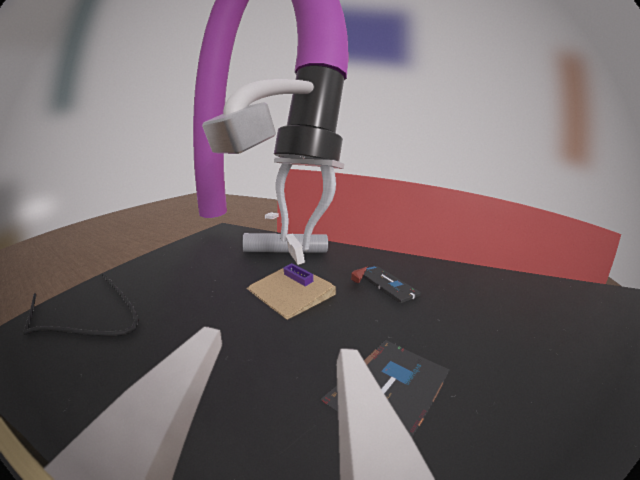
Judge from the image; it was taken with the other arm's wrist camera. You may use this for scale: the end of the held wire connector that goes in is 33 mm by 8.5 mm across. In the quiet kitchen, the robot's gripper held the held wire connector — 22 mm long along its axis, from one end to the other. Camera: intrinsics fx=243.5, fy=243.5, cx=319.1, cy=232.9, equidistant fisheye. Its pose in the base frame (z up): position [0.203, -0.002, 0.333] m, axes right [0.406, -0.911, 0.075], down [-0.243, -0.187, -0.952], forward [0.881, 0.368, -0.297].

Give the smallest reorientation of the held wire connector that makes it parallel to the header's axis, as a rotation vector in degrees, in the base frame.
[3, 5, 0]
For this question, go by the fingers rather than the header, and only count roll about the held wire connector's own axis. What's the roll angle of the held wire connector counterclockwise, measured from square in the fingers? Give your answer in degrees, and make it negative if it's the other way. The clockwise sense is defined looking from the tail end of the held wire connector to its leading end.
-23
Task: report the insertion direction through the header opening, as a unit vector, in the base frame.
[0.15, -0.05, -0.99]
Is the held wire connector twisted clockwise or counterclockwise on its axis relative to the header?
Clockwise
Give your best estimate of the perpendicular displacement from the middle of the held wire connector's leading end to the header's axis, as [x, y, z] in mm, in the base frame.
[-0.1, 0.0, 0.0]
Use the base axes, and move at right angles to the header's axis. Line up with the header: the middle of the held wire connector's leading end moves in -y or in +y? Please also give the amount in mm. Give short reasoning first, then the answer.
Move right ≈ -0.1 mm, along [0.51, -0.85, 0.13]
Move away from the camera ≈ -0.1 mm, along [0.84, 0.53, 0.10]
y: -0.1 × -0.85 + -0.1 × 0.53 = 0.0 mm
So: 0.0 mm
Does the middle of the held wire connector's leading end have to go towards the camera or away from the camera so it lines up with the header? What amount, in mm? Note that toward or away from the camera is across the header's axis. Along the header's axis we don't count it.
Hard to tell from this view: somewhere between 6.0 mm towards and 4.0 mm away. I'd look again from closer, or from another side.
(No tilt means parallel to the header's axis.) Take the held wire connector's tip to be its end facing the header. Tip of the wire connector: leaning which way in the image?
Right
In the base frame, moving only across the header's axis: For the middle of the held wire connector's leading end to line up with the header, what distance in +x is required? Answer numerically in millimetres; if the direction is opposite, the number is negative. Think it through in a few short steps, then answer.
Move right ≈ -0.1 mm, along [0.51, -0.85, 0.13]
Move away from the camera ≈ -0.1 mm, along [0.84, 0.53, 0.10]
x: -0.1 × 0.51 + -0.1 × 0.84 = -0.1 mm
So: -0.1
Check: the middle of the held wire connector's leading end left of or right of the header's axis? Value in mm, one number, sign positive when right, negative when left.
0.1
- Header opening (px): [297, 271]
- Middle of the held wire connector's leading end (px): [296, 256]
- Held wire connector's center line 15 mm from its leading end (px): [294, 245]
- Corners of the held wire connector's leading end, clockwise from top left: [288, 251], [295, 249], [304, 262], [297, 264]
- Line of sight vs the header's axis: 57 deg
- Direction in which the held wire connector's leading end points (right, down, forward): [0.11, 0.88, 0.47]
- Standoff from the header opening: 20.0 mm
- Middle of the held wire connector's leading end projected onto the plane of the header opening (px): [297, 271]
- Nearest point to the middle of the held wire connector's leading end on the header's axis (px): [296, 256]
